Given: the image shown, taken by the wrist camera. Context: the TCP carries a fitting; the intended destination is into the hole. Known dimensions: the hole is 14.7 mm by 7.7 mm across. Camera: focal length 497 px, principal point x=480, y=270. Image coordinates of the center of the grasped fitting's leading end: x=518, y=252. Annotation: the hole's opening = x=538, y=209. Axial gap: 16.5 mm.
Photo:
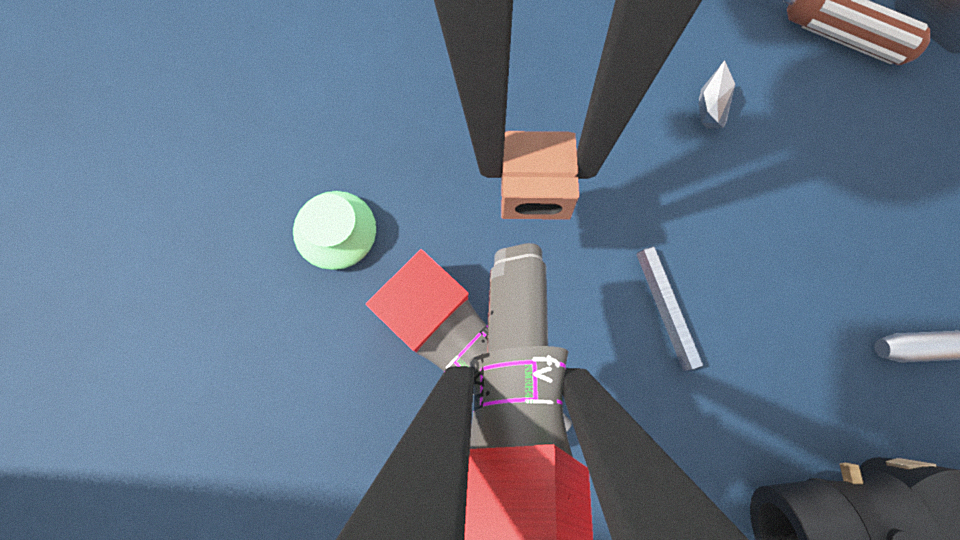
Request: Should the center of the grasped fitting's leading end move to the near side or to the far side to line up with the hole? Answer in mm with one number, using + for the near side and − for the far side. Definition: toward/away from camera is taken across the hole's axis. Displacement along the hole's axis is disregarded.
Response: -6
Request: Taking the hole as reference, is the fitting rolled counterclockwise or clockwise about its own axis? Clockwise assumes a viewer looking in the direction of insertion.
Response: Counterclockwise
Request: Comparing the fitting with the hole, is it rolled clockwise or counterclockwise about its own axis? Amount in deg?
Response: 26° counterclockwise
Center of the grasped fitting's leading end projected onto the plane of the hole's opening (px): x=517, y=200
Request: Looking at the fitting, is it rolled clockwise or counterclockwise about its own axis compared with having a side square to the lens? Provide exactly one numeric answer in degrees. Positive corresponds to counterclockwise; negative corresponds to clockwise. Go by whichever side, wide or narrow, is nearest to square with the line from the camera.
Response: 22
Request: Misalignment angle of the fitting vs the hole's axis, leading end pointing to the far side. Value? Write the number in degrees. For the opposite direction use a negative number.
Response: 12
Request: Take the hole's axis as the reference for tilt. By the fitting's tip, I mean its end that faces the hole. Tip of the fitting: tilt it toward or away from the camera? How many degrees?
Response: Toward, 12°
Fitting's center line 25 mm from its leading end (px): x=517, y=332
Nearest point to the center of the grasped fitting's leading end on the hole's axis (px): x=539, y=259
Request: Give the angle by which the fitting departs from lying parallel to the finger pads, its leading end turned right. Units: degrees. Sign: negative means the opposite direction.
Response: 2
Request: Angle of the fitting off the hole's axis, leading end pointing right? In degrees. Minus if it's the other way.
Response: 1
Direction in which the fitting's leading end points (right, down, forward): [0.05, -0.85, 0.52]
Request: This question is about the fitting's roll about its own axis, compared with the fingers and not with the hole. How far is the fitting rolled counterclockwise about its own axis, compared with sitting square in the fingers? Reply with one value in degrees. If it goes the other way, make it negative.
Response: 26
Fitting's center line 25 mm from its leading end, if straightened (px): x=519, y=338
